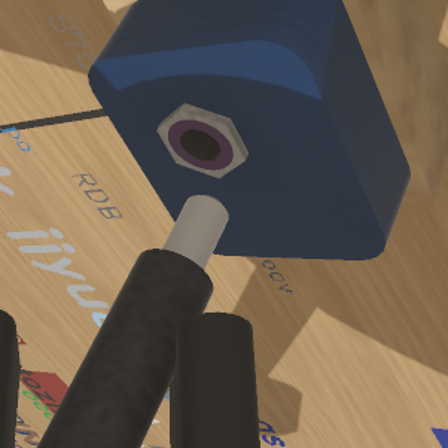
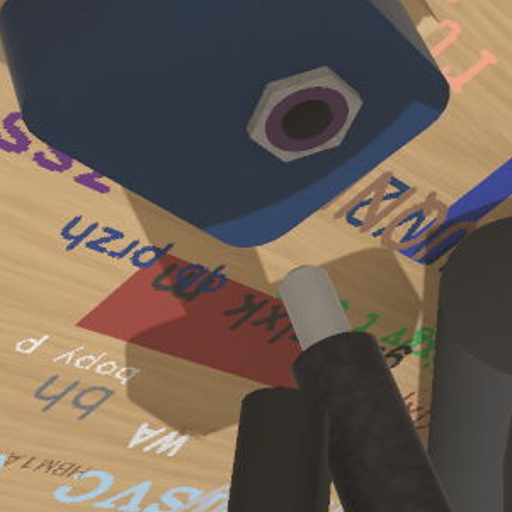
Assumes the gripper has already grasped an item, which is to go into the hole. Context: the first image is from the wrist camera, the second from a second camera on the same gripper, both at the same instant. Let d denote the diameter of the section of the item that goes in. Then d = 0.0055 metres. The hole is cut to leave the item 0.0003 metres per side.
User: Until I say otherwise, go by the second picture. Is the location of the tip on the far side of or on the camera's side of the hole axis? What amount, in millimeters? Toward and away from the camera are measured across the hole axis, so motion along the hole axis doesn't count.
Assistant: 6.4 mm to the far side

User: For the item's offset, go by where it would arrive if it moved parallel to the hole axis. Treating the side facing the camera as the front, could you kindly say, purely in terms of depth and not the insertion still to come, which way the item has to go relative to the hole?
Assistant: Toward the front
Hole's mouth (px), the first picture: (200, 145)
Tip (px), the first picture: (209, 205)
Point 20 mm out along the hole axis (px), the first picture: (140, 257)
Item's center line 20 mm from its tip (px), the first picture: (143, 338)
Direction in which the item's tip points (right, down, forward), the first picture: [0.43, -0.74, 0.52]
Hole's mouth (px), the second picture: (307, 120)
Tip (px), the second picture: (300, 276)
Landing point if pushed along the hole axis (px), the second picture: (260, 181)
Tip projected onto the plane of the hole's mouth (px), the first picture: (250, 124)
